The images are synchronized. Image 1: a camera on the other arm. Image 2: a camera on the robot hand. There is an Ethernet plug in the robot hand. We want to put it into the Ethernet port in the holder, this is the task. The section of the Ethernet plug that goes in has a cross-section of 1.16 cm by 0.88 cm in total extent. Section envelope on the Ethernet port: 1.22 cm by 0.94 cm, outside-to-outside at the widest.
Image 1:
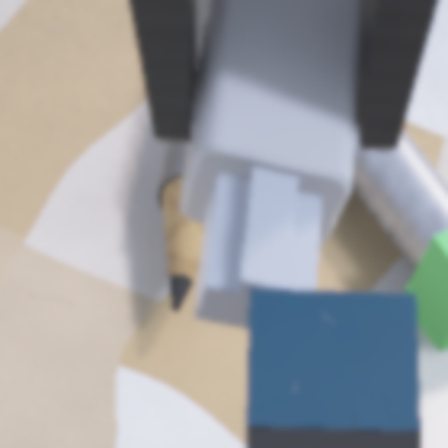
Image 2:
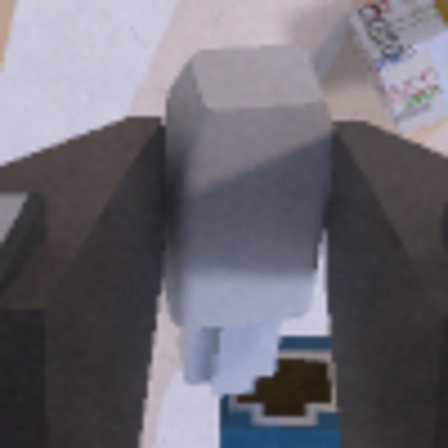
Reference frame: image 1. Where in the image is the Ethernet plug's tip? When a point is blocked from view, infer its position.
(253, 314)
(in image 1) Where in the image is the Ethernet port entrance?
(327, 332)
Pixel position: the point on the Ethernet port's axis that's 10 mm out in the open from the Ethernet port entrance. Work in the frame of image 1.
(326, 254)
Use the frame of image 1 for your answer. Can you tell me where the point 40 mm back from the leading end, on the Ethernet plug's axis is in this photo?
(280, 33)
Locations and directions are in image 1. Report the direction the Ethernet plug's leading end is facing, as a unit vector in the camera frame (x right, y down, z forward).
[-0.06, 0.90, -0.43]
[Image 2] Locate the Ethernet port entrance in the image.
(284, 380)
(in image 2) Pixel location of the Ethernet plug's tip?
(225, 361)
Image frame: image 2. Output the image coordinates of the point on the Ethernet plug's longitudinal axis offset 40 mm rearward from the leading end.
(250, 132)
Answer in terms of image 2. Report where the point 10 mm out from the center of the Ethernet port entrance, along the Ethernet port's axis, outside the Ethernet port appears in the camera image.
(286, 331)
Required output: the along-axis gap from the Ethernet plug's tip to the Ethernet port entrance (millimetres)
2.5 mm
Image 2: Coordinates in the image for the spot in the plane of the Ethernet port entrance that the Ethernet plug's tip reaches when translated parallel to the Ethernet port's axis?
(225, 374)
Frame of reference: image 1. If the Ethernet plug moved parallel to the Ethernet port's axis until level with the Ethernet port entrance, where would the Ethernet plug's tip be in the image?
(252, 334)
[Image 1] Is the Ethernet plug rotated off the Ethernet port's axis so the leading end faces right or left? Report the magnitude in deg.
Left, 4°
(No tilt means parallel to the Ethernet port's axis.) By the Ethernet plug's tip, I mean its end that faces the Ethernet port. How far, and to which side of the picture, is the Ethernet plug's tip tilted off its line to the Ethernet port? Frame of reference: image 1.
4° to the left
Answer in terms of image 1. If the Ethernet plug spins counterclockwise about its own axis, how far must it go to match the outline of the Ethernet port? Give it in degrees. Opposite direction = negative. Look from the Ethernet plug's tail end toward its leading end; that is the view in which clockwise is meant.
-12
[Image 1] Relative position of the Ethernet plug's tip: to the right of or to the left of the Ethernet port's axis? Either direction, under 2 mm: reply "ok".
Left
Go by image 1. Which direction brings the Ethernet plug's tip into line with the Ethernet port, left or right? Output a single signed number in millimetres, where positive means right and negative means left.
7.8
